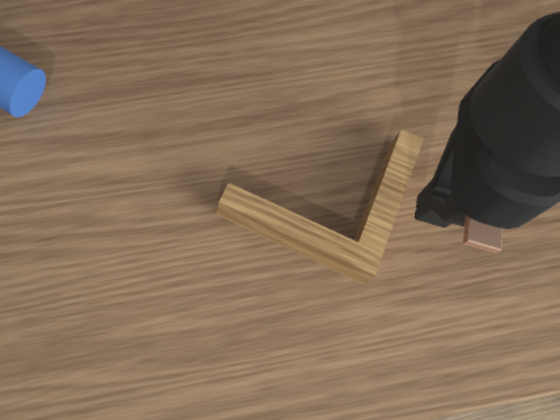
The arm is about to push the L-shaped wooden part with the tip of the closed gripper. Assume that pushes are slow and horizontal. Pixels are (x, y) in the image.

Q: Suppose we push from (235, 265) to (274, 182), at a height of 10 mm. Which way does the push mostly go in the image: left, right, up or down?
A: up

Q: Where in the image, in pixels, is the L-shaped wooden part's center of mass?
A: (339, 214)

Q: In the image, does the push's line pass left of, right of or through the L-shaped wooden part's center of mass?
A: Left of it

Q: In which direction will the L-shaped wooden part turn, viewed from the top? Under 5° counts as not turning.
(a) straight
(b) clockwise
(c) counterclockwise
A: b
